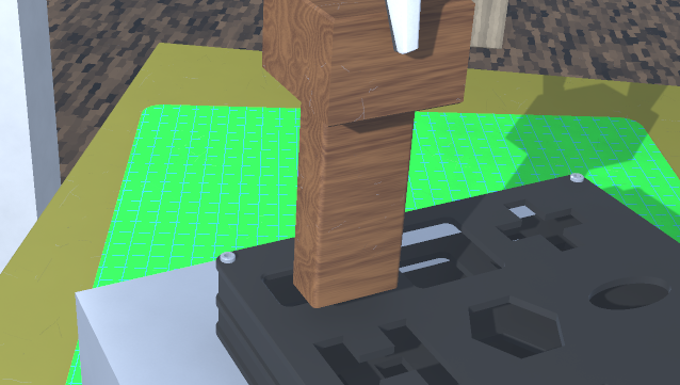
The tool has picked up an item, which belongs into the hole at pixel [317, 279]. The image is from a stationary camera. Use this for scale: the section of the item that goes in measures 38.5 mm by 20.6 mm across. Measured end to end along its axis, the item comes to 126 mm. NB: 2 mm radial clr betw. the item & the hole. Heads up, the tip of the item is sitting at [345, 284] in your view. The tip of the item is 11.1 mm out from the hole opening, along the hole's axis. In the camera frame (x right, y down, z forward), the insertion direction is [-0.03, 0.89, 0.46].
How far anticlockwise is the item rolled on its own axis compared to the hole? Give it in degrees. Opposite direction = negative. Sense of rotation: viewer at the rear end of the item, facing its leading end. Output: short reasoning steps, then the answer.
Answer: Across its leading end, its midline runs from [302, 294] to [386, 273]
Matched to the hole, that would run from [302, 294] to [386, 273]
So it's rolled about 0°
Final answer: 0

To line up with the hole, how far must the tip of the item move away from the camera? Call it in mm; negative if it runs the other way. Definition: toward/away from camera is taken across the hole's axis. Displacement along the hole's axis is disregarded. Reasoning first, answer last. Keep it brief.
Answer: Leading end at [345, 284], hole at [317, 279]
Gap along the axis ≈ 11.1 mm
Pushed straight in, it lands at [343, 306]
Its miss has a component of 25.3 px nearer to the camera
Scale that way ≈ 1.4 px/mm
Offset = 25.3 / 1.4 = 18.1 mm
Final answer: +18.1
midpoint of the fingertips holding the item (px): [360, 32]
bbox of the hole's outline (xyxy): [259, 254, 375, 307]
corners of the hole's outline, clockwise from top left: [259, 275], [347, 254], [375, 284], [284, 307]
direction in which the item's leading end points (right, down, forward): [-0.03, 0.89, 0.46]
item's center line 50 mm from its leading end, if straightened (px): [352, 175]
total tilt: 0°
